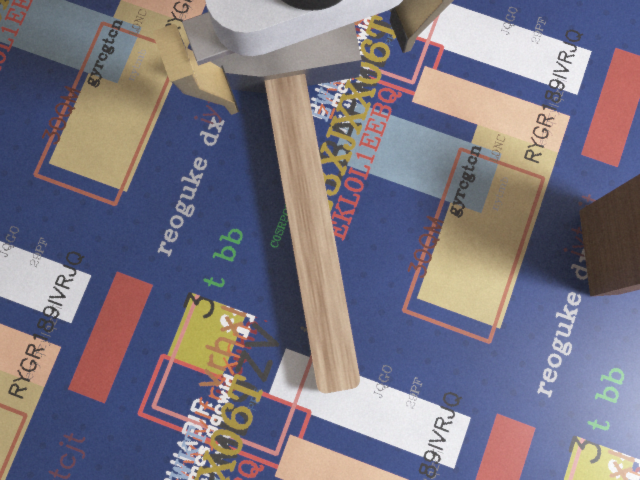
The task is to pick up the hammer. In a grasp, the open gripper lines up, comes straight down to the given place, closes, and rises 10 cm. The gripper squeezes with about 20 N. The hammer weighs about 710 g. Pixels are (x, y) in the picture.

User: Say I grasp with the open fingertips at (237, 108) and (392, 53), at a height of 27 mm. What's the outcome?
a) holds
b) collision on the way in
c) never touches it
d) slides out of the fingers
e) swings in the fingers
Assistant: d
